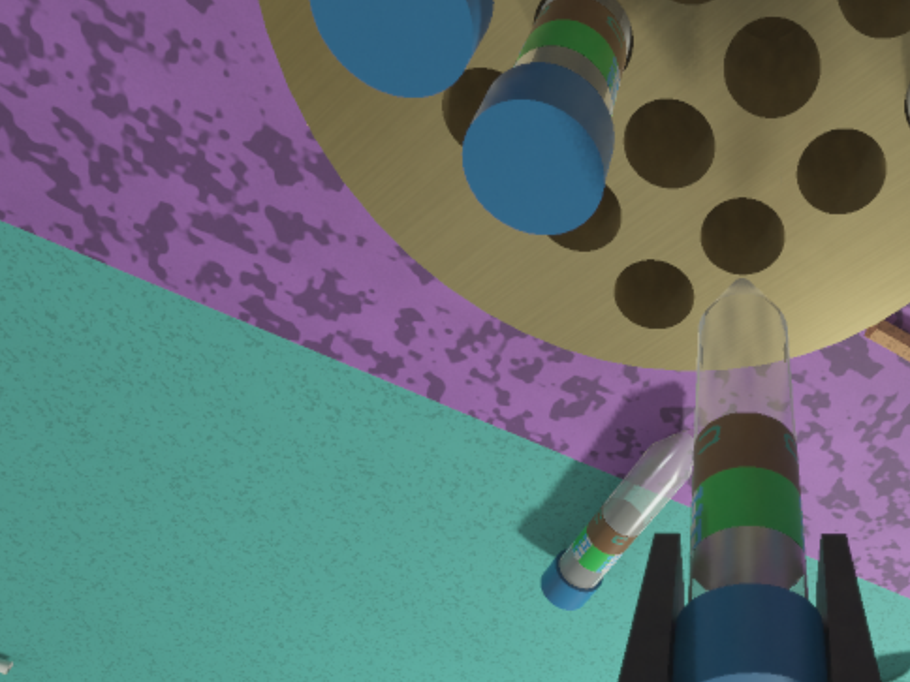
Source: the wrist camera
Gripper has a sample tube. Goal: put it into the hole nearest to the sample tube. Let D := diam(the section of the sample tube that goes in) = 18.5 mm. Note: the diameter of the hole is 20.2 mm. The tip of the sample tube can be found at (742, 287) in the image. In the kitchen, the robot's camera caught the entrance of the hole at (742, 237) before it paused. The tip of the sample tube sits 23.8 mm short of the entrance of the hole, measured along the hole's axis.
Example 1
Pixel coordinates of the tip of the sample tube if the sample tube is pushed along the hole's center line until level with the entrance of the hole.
(743, 232)

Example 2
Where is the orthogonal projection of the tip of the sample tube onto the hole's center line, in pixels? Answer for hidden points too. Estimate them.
(741, 292)

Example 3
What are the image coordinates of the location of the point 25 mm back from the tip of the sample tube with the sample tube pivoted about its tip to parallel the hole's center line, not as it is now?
(740, 356)

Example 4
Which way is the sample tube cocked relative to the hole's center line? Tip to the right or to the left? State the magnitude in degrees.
1° left

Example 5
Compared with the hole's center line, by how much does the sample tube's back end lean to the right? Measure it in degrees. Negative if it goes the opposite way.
1

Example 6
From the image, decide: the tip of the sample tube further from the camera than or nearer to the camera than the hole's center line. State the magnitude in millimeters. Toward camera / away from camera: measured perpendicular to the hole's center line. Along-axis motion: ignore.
1.4 mm nearer

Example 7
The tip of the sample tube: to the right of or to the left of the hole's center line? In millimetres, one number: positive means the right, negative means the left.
0.1

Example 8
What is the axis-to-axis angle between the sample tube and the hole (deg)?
1
